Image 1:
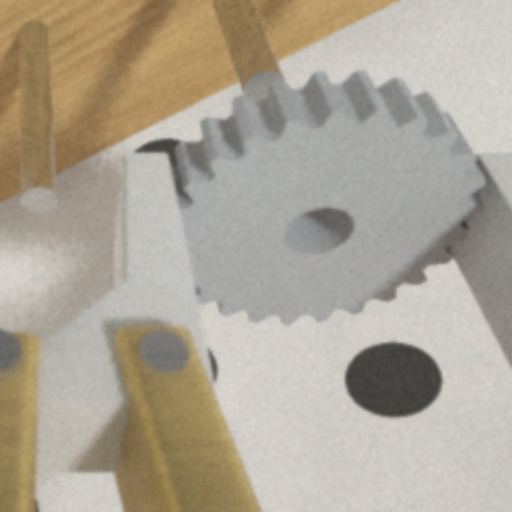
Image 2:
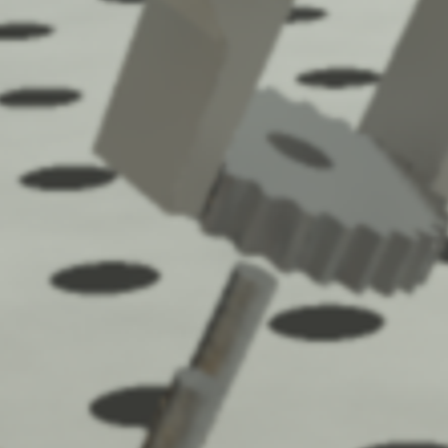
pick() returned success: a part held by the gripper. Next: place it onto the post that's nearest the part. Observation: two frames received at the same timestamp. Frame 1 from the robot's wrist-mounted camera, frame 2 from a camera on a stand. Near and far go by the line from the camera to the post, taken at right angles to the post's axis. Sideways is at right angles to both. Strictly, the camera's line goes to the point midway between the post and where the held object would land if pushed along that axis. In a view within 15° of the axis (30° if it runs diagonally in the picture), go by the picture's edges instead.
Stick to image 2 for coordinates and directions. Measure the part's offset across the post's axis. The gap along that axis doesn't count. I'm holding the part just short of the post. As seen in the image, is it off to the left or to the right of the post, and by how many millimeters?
To the left, 1 mm
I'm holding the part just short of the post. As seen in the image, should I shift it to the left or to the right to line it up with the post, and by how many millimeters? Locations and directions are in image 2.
To the right, 1 mm
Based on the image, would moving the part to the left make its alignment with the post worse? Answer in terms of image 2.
Yes
